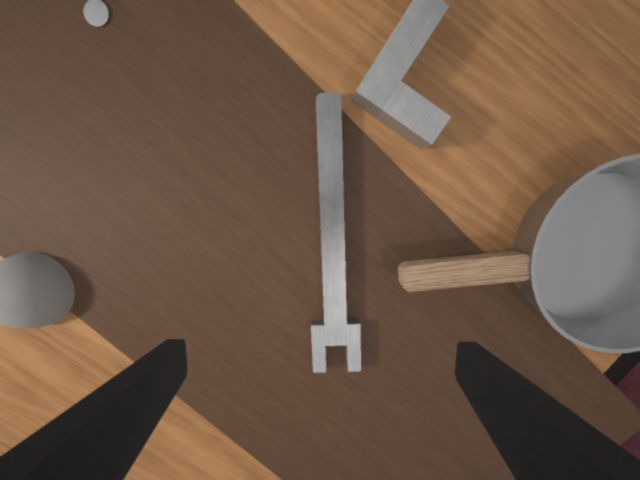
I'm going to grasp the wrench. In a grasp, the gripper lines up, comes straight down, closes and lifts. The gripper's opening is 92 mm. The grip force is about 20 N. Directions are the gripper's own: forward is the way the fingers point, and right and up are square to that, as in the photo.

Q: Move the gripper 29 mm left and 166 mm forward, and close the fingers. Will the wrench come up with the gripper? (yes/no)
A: no
